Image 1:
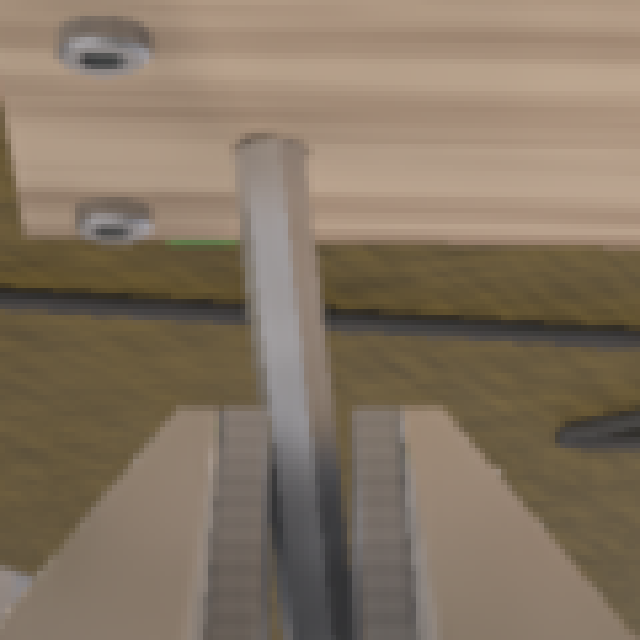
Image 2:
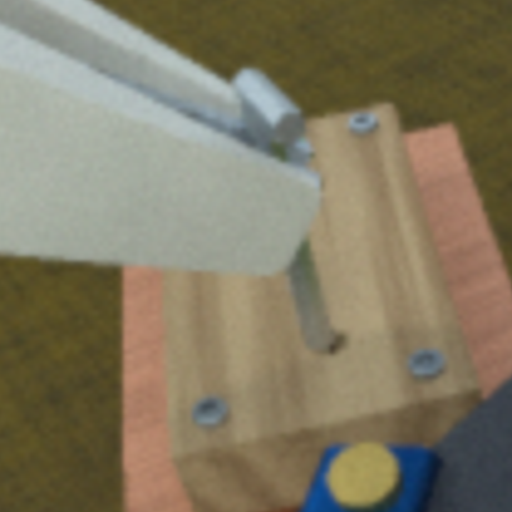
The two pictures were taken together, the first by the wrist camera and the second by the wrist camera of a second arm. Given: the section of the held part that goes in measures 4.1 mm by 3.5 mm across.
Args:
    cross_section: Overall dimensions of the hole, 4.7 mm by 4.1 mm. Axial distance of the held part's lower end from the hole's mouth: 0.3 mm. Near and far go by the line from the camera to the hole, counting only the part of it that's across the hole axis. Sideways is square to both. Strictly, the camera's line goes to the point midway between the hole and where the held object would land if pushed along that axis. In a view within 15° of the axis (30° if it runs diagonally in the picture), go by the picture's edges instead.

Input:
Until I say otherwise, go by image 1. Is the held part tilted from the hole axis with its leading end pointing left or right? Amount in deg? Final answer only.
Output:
left, 6.0°
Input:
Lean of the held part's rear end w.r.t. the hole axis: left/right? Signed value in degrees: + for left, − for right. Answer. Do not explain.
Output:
-6.0
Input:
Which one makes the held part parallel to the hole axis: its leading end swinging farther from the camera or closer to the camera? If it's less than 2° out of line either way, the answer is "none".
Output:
none
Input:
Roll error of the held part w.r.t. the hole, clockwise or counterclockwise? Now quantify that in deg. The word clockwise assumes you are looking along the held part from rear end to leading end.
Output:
Hard to tell from this view: probably between 0.0° and 34.0° counterclockwise. A closer look or another angle would help.
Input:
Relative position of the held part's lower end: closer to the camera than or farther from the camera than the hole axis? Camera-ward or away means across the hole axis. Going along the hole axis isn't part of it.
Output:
closer
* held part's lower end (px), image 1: (267, 146)
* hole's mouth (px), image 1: (269, 150)
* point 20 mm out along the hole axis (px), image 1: (268, 503)
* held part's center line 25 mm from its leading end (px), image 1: (315, 595)
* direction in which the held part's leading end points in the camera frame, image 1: [-0.10, -0.97, 0.23]
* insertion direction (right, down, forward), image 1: [0.00, -0.97, 0.23]
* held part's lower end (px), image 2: (320, 343)
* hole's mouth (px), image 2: (331, 341)
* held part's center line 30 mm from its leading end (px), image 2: (264, 133)
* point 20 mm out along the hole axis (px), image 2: (297, 215)
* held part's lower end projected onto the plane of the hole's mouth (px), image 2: (320, 345)
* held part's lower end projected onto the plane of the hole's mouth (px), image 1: (267, 141)
